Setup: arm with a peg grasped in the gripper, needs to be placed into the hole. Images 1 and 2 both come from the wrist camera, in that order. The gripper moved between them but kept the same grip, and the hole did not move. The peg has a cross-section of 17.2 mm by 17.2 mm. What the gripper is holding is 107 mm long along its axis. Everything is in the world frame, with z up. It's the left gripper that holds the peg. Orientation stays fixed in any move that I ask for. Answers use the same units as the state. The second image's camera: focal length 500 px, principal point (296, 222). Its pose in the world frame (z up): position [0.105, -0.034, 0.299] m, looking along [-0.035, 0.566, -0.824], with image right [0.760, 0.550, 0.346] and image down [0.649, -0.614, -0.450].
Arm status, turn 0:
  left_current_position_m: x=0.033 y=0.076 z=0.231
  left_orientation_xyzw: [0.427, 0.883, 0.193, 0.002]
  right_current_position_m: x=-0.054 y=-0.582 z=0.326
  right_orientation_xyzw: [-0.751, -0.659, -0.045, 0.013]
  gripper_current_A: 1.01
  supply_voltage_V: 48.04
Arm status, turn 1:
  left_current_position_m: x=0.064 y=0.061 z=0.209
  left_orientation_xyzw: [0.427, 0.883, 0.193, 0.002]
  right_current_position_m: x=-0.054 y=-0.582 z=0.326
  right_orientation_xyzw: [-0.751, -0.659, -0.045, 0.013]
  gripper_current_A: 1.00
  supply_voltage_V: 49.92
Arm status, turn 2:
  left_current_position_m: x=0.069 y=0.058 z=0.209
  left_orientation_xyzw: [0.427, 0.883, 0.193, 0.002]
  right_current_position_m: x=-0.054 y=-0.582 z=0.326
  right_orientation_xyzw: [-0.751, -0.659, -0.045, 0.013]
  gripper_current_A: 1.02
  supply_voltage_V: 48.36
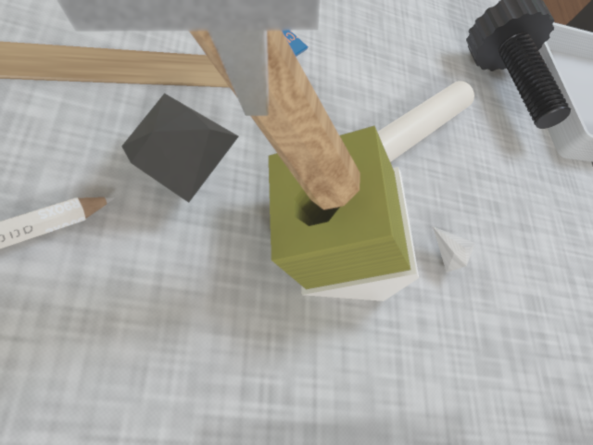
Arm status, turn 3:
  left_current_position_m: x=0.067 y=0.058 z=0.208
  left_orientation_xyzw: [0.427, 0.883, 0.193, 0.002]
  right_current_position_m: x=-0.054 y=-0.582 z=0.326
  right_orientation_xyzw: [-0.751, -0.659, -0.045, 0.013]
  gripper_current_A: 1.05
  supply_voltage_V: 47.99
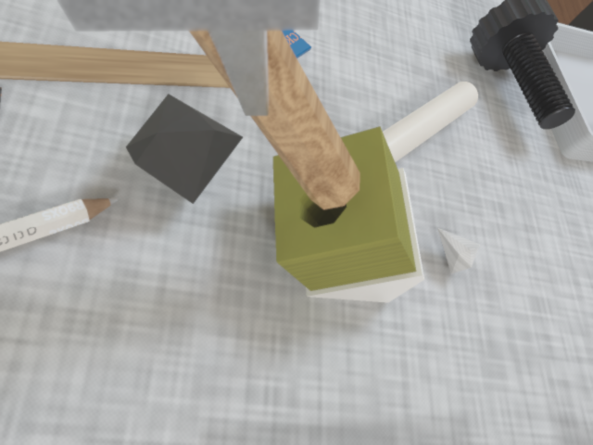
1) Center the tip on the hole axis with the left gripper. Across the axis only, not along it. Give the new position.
x=0.062 y=0.055 z=0.203
